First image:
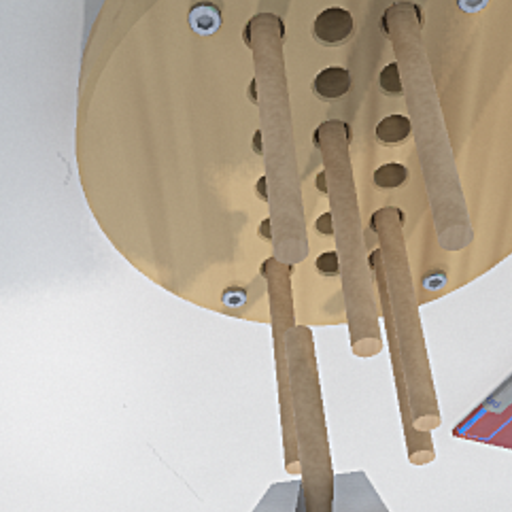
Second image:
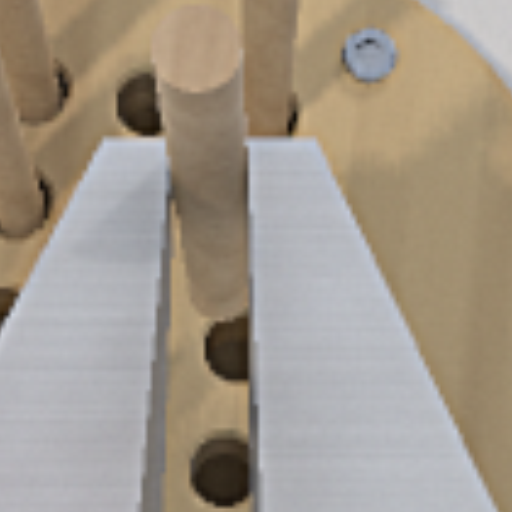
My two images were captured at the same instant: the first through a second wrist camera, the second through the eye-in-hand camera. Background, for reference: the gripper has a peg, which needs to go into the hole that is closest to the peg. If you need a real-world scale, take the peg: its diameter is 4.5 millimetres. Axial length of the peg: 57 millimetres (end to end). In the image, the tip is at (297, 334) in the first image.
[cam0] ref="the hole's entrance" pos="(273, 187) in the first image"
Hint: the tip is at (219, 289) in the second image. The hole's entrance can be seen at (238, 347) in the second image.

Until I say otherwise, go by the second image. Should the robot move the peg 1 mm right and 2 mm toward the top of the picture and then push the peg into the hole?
Yes. It's already straight, so go ahead.
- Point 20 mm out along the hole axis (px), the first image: (282, 271)
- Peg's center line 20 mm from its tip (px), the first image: (313, 443)
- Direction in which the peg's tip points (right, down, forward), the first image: [-0.09, -0.82, 0.57]
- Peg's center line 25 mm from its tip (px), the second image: (211, 204)
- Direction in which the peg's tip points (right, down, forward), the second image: [0.02, 0.39, 0.92]
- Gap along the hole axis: 36 mm
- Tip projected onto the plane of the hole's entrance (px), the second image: (220, 375)
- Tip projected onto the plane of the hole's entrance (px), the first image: (279, 176)
